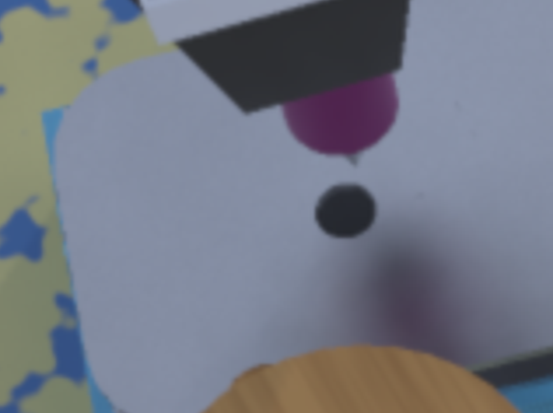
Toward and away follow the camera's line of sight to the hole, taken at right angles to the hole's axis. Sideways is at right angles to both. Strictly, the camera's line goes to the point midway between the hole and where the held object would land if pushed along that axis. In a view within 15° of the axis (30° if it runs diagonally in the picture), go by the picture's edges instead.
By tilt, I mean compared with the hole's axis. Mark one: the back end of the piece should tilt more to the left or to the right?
left

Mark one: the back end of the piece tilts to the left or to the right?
right

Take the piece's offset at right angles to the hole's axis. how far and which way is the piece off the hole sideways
3.0 mm right

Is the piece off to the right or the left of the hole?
It's off to the right.

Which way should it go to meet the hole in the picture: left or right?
Left

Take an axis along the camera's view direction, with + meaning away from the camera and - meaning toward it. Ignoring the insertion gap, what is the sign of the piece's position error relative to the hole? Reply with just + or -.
+

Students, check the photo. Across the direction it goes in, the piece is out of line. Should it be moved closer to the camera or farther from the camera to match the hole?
Closer

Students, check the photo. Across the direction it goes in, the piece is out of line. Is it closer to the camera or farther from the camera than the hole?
Farther
